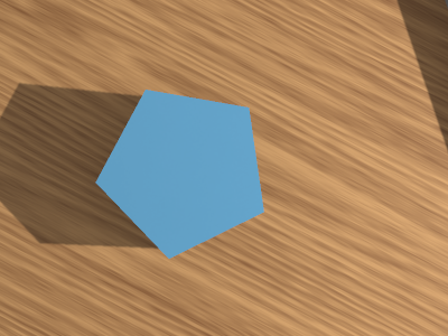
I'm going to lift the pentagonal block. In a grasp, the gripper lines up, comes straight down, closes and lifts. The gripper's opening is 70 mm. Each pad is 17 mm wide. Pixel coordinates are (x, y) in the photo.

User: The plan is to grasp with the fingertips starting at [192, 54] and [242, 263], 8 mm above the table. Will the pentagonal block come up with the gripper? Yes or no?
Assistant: Yes
